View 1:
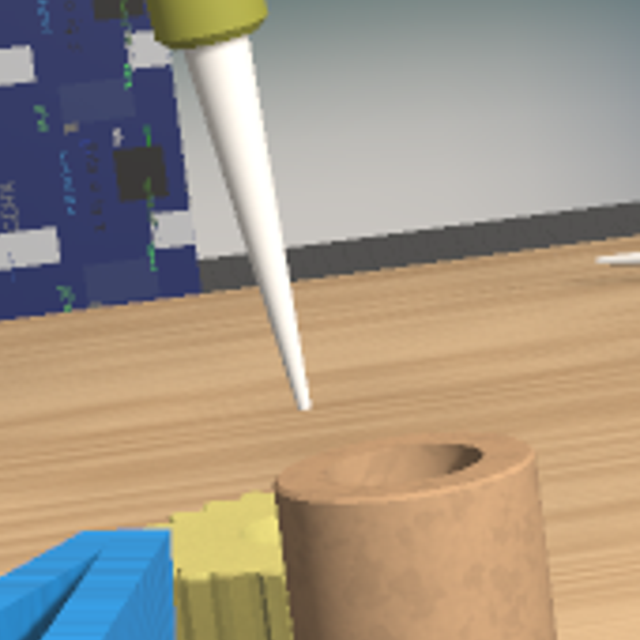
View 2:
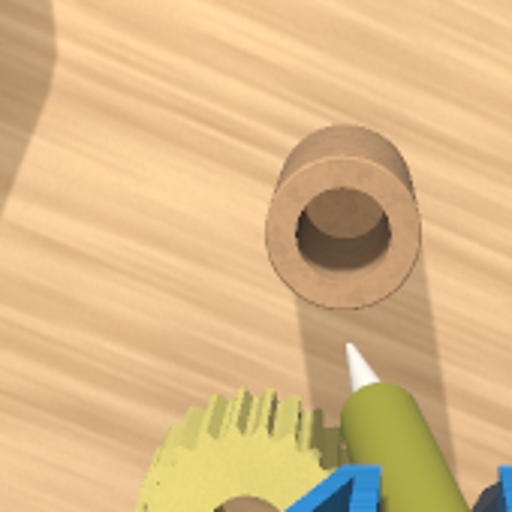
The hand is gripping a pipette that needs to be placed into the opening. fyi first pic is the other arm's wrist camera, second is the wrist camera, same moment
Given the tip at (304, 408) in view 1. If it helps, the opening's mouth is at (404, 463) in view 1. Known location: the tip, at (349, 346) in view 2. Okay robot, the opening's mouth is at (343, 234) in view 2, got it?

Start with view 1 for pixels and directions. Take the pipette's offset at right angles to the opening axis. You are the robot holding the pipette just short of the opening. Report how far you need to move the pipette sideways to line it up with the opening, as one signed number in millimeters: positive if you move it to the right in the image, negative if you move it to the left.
+8.2 mm

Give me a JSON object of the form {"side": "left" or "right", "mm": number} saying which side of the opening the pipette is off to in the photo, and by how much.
{"side": "left", "mm": 8.2}

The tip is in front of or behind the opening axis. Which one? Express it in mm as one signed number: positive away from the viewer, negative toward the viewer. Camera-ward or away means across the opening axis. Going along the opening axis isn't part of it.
13.9

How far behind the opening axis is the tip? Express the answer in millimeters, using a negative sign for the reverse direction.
13.9

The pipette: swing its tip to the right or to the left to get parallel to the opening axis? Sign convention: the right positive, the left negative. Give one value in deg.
-6

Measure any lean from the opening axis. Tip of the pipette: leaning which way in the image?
Right

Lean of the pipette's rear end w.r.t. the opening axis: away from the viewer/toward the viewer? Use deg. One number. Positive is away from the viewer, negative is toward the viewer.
-2
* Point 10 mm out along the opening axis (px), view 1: (390, 352)
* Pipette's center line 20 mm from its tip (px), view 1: (253, 197)
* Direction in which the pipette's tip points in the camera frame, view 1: [0.20, 0.95, 0.24]
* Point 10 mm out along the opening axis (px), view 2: (342, 247)
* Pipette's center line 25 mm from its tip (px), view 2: (370, 396)
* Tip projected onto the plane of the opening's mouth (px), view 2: (349, 341)
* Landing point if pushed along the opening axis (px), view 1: (308, 440)
